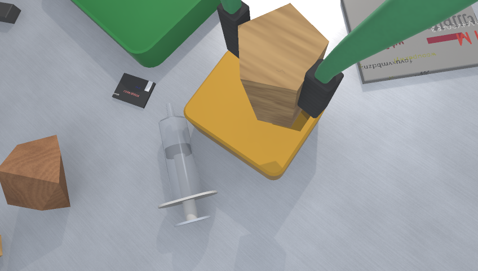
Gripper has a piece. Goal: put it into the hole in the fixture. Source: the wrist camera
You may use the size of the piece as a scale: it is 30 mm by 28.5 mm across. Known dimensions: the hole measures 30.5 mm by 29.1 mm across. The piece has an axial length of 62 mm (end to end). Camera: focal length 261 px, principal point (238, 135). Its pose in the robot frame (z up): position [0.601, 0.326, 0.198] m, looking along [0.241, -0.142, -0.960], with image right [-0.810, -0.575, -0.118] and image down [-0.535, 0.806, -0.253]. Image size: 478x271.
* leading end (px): (279, 101)
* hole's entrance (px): (290, 109)
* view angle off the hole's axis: 21 degrees
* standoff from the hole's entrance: 29.5 mm
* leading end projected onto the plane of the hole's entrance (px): (278, 118)
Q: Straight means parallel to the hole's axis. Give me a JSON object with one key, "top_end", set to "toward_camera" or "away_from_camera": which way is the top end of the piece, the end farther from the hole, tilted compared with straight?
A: {"top_end": "toward_camera"}
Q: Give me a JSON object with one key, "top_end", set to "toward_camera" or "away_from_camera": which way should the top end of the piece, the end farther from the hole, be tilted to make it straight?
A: {"top_end": "away_from_camera"}
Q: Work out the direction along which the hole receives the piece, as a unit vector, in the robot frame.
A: [0.00, 0.00, -1.00]
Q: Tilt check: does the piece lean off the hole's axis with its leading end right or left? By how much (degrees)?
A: 1 degree right
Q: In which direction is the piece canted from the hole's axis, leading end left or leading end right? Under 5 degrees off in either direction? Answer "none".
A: none
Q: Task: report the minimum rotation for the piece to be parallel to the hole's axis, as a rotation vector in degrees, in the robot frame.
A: [6, 1, 0]
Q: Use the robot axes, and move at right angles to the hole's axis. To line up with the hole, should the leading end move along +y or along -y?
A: -y
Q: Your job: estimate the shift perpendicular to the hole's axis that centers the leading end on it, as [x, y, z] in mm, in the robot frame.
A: [-3.5, -9.9, 0.0]
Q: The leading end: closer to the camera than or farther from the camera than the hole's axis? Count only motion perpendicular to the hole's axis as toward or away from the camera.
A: closer
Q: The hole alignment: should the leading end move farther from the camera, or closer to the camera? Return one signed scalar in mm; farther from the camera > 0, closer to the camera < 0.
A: 7.5
